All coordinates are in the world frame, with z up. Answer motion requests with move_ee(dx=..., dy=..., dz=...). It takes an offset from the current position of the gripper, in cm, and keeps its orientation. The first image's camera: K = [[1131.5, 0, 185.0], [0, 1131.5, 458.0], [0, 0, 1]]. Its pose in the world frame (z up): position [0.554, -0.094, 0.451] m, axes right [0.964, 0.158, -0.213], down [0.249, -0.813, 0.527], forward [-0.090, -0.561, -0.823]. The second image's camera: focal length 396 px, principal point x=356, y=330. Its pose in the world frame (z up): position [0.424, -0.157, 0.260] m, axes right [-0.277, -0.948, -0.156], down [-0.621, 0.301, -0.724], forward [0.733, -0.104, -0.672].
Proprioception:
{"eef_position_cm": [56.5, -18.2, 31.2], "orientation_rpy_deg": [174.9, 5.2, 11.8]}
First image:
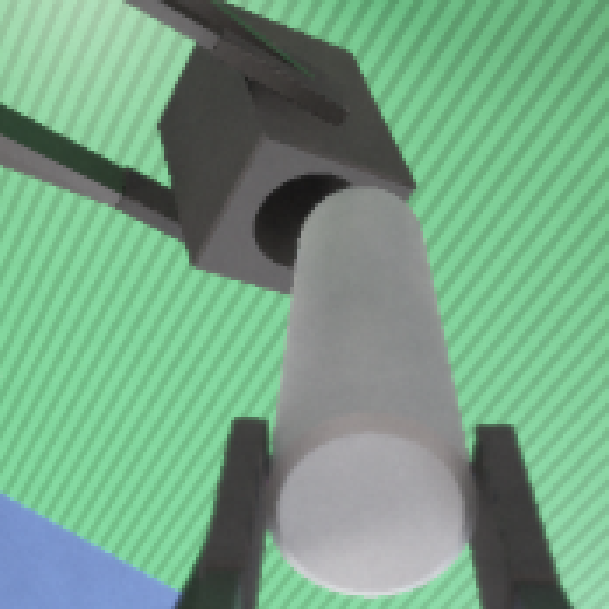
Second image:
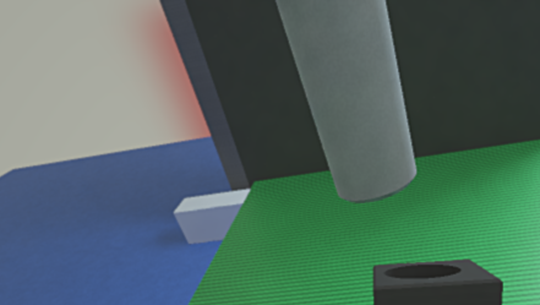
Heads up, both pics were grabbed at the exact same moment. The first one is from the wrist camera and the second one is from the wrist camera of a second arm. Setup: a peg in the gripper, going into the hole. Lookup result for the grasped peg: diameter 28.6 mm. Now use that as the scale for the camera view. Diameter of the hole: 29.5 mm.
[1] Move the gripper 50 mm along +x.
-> move_ee(dx=5.0, dy=0.0, dz=0.0)
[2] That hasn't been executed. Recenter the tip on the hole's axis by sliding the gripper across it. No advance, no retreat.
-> move_ee(dx=-0.2, dy=-1.5, dz=-0.2)
